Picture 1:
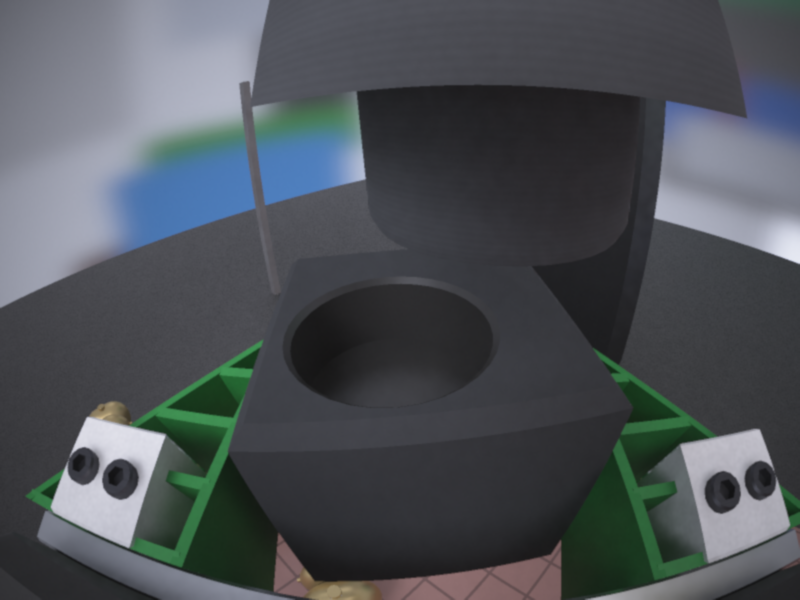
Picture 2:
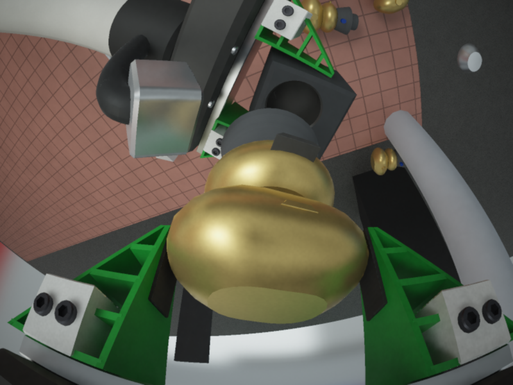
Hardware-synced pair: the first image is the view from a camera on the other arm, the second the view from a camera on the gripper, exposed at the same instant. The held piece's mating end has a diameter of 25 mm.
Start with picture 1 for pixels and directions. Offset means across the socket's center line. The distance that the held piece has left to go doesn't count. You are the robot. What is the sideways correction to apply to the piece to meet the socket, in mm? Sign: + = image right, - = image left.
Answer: -12.6 mm
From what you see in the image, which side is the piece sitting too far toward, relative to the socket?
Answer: The right
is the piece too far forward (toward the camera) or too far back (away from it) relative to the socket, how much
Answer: too far forward, 7.5 mm
